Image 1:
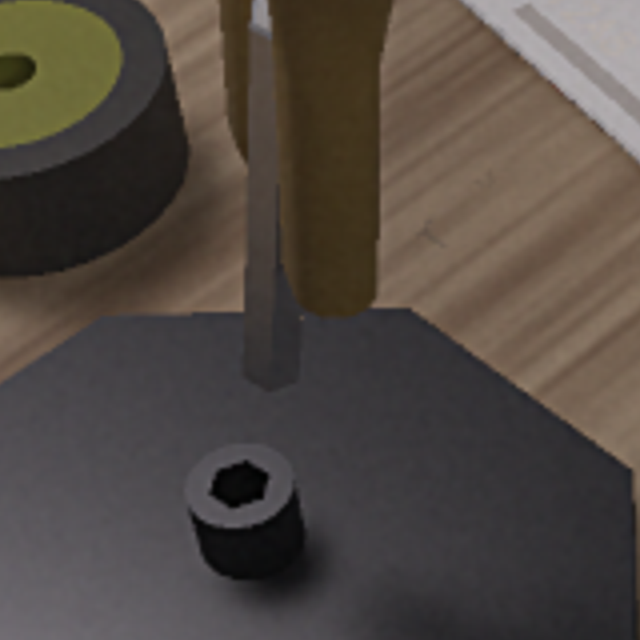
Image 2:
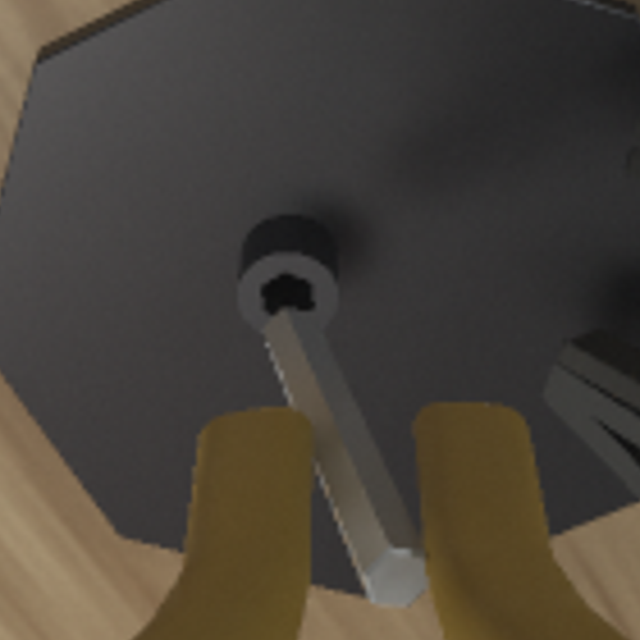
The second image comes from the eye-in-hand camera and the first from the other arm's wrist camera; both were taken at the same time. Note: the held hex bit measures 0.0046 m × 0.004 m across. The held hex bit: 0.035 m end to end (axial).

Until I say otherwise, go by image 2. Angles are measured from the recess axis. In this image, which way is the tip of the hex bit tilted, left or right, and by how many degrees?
Left, 11 degrees

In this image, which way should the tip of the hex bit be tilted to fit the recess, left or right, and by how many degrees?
Right, 11 degrees

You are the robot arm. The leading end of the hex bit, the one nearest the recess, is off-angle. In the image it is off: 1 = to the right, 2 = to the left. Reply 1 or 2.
2

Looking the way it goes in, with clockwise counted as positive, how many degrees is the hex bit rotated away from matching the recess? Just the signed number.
-8

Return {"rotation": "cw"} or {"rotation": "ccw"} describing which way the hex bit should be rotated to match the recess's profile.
{"rotation": "cw"}

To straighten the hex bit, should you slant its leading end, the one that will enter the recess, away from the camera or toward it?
toward

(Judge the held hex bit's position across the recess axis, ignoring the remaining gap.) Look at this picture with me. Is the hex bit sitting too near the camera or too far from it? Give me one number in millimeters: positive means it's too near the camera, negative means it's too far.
+4 mm
